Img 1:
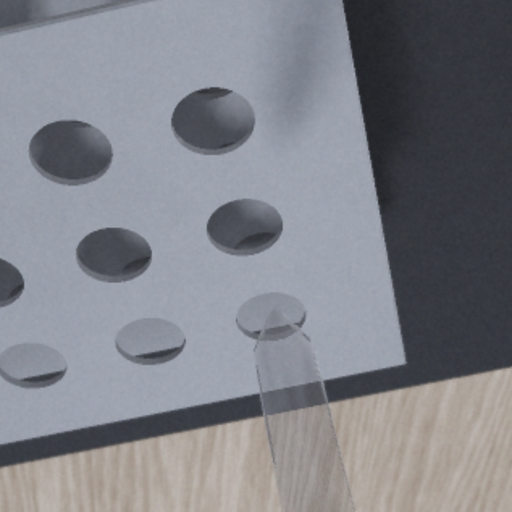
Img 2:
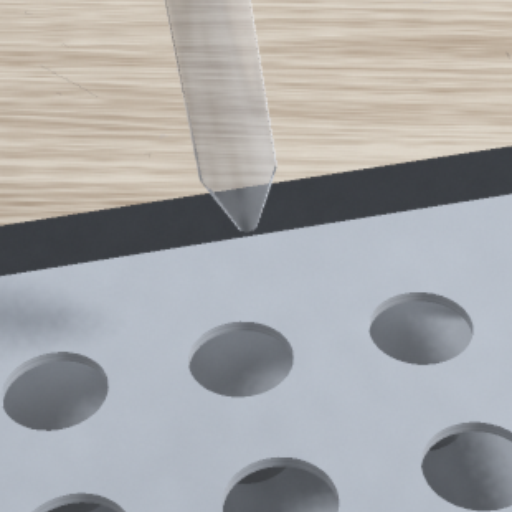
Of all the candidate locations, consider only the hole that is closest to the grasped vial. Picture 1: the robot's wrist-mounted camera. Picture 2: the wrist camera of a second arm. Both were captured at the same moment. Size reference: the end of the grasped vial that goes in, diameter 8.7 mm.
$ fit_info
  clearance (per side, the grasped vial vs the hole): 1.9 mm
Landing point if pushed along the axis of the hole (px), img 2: (253, 338)
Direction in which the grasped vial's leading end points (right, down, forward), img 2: [0.14, 0.81, 0.57]
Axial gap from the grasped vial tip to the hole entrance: 18 mm

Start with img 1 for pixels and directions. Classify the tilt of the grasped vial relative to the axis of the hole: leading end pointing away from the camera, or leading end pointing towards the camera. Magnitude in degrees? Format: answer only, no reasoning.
5 deg away

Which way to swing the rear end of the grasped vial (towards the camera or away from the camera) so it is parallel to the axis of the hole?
Away

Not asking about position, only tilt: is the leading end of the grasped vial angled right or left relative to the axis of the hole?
Left
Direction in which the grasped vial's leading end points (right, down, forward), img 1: [-0.12, -0.50, 0.86]
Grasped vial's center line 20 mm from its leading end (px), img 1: (298, 418)
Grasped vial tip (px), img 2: (247, 225)

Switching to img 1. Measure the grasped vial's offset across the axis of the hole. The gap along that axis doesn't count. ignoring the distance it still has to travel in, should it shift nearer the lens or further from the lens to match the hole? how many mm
nearer the lens, 2 mm

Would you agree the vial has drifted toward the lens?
No
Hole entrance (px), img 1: (244, 228)
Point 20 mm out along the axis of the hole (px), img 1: (254, 321)
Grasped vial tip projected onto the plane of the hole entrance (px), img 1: (264, 233)
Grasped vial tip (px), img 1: (275, 314)
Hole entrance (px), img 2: (240, 358)

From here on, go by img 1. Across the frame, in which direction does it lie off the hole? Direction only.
right

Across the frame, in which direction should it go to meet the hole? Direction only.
left
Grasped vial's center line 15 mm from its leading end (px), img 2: (227, 114)

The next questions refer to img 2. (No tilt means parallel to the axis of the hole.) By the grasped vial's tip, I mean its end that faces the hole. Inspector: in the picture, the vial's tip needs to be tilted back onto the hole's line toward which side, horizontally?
Left

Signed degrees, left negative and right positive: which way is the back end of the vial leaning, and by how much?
-6°
